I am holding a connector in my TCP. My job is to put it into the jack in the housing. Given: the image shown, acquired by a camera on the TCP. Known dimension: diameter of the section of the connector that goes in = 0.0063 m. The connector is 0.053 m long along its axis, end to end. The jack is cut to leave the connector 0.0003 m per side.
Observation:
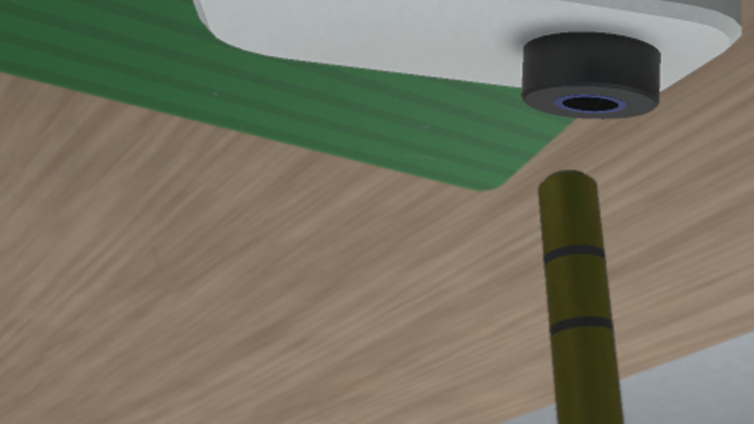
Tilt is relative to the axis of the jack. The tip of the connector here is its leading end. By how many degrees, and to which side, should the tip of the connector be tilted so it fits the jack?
7° to the right

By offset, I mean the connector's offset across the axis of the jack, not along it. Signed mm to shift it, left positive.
-2.3 mm

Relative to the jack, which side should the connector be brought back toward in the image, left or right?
Right

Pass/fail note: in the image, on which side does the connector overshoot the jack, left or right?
Left

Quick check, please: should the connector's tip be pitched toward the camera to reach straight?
Yes

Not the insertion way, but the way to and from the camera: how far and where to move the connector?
12.6 mm farther from the camera
